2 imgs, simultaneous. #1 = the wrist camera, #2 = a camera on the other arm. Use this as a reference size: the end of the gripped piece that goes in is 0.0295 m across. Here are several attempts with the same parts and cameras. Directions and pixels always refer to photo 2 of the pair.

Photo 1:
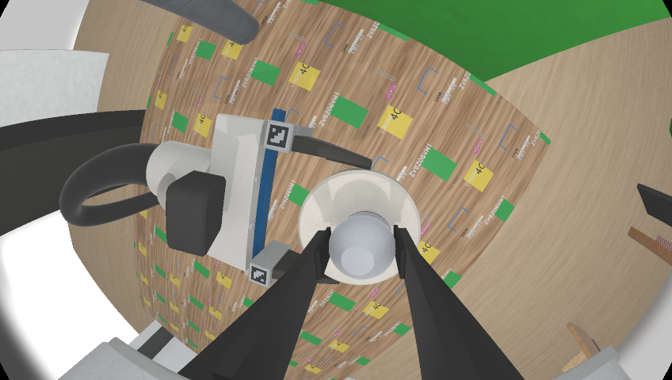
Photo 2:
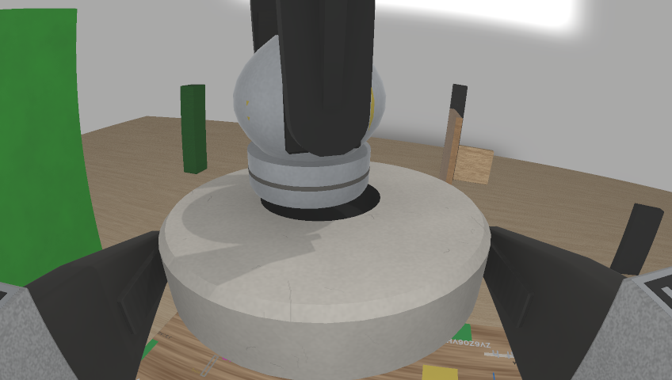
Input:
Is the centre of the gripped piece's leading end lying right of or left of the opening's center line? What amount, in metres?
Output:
0.0028 m left
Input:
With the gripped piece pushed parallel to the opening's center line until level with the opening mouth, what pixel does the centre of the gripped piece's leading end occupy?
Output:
(309, 194)

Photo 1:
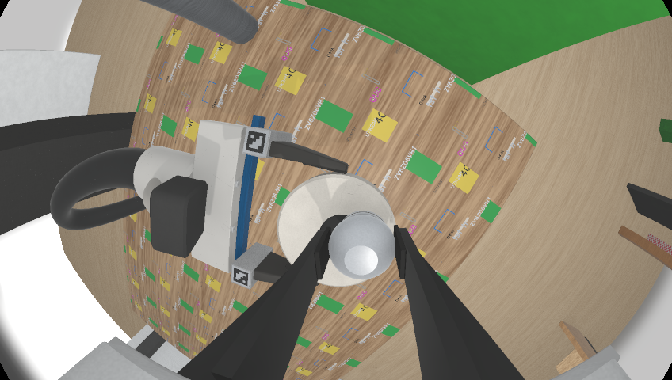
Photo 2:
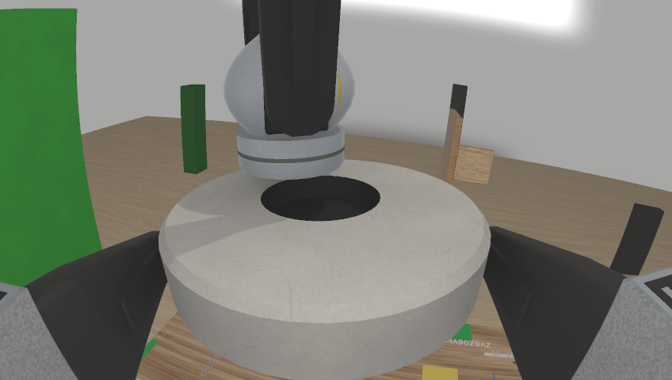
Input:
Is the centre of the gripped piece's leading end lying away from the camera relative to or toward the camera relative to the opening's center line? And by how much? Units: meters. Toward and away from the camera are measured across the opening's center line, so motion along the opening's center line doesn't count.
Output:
0.0121 m away
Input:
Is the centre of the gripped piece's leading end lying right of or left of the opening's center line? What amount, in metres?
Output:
0.0074 m left
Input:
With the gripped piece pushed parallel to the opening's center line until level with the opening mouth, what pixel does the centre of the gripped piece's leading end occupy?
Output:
(292, 179)

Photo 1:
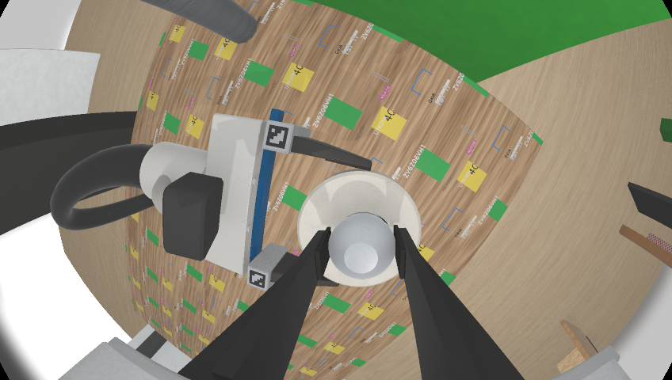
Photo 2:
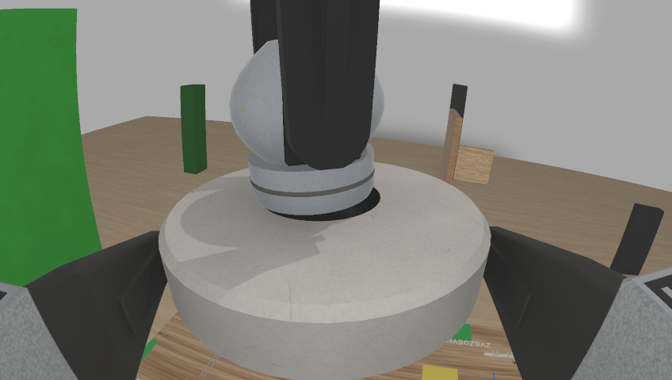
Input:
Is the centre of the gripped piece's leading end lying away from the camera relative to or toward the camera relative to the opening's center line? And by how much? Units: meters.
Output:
0.0024 m toward
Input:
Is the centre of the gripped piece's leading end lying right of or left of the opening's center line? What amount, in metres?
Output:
0.0017 m left
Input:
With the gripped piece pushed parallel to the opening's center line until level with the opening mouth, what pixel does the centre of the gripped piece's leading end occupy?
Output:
(313, 198)

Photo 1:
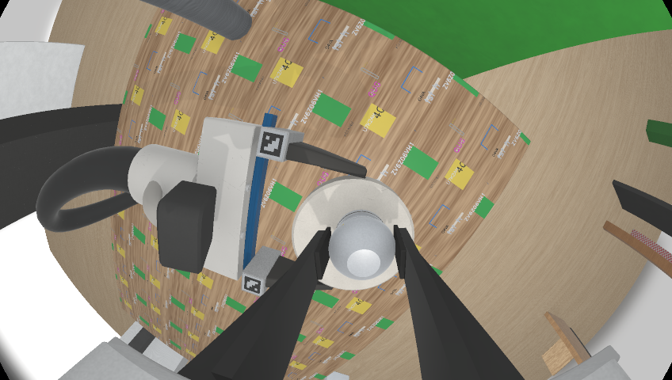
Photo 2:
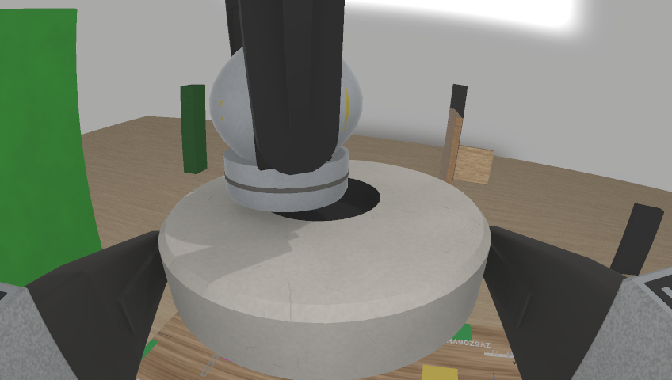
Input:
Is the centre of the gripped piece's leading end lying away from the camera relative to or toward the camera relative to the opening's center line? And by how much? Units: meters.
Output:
0.0021 m toward
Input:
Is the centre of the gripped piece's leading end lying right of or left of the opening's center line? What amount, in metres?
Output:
0.0082 m left
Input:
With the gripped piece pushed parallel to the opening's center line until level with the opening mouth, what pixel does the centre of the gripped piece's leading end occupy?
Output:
(287, 199)

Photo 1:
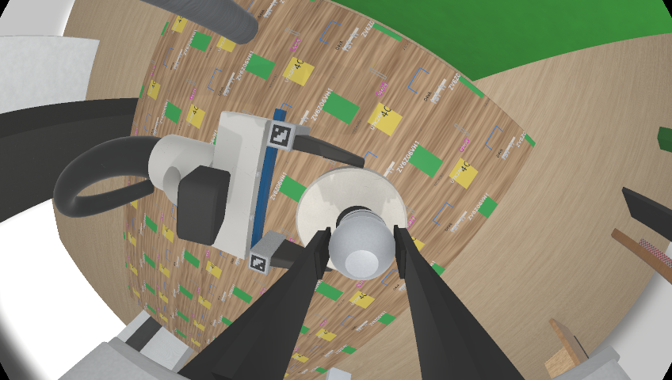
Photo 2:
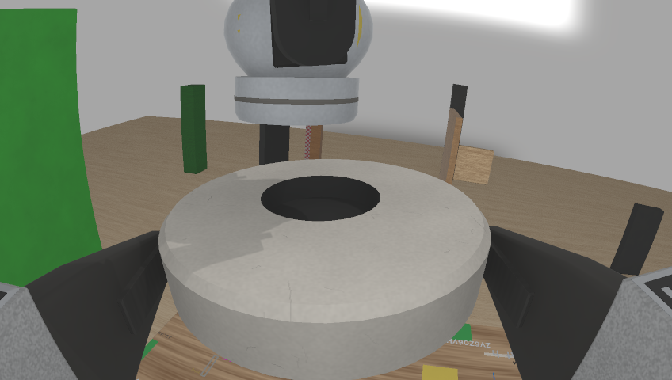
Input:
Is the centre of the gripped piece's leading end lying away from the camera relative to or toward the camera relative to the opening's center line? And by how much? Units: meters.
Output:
0.0022 m away
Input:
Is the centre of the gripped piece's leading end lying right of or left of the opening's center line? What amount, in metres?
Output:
0.0056 m left
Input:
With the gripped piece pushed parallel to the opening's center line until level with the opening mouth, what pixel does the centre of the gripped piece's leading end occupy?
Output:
(298, 192)

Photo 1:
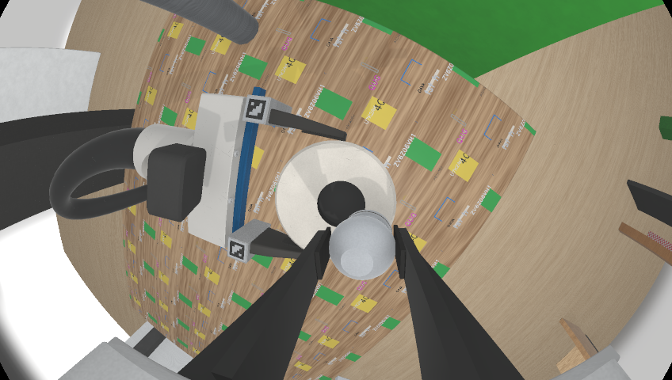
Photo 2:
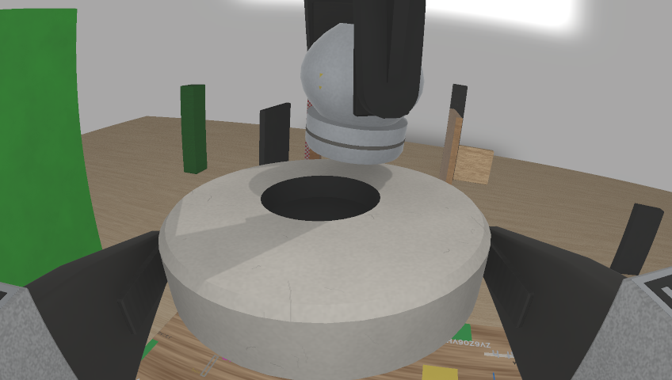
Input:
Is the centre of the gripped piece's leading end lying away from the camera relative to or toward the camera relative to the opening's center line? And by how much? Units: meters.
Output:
0.0204 m away
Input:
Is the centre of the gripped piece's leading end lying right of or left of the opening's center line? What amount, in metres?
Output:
0.0091 m right
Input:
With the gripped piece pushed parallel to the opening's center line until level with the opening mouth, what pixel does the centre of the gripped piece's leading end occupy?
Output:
(353, 170)
